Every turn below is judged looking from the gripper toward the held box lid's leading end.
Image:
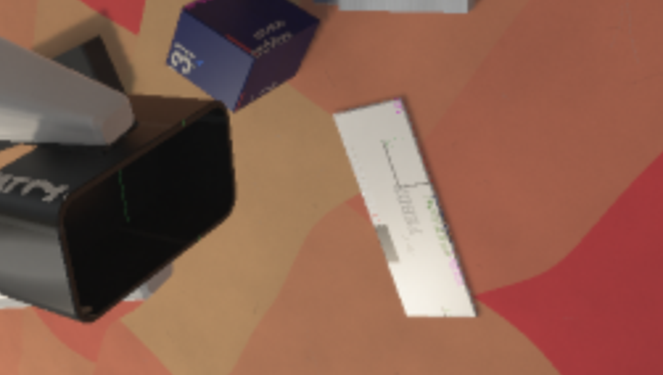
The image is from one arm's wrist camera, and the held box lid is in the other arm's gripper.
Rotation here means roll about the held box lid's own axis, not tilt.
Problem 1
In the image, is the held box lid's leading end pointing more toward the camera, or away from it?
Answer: toward

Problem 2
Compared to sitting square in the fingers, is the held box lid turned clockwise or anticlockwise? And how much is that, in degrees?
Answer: anticlockwise, 8°
